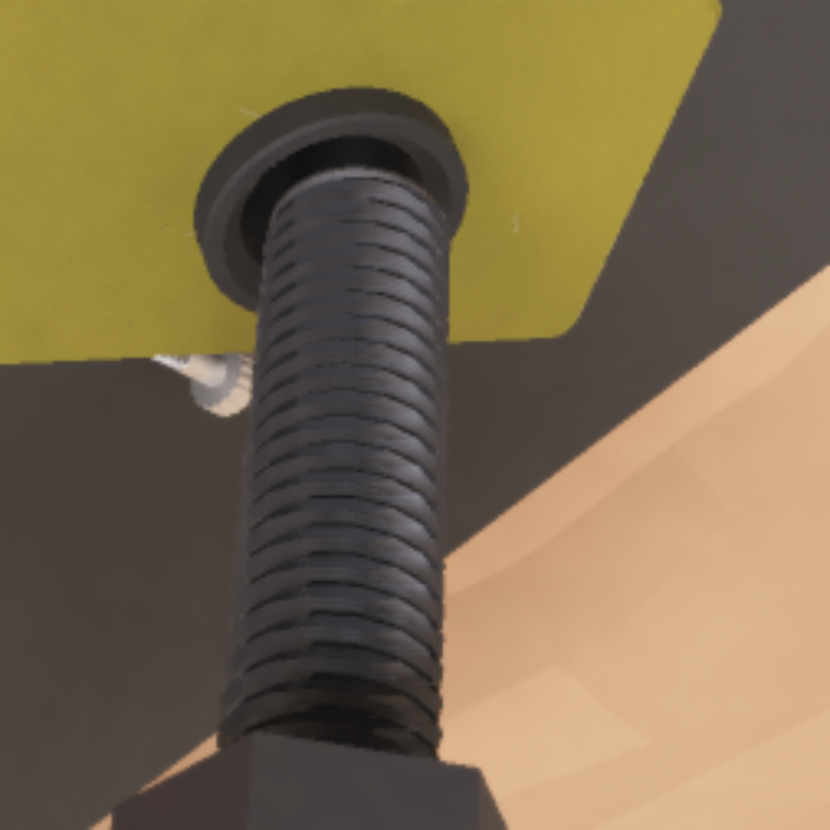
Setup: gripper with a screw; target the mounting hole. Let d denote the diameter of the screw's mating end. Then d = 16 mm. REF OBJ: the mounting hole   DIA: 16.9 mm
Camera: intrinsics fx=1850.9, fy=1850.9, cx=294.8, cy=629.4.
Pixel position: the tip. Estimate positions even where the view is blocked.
(358, 231)
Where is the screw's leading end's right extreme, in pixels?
(440, 215)
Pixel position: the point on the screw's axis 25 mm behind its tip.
(345, 457)
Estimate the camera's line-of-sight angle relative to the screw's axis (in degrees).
44°
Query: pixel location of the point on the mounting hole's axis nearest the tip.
(352, 261)
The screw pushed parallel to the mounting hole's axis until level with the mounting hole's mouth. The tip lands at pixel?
(344, 195)
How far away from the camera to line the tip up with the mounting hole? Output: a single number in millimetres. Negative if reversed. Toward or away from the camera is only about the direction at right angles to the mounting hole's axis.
3.2
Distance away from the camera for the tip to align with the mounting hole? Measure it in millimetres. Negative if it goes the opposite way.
3.2
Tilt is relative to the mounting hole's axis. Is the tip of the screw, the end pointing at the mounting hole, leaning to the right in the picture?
Yes
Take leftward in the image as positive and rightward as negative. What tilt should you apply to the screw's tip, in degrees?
17°
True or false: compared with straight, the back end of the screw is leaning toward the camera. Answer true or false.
true
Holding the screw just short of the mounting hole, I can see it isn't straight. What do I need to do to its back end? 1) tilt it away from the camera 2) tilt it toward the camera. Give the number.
1
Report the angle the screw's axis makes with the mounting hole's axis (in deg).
19°
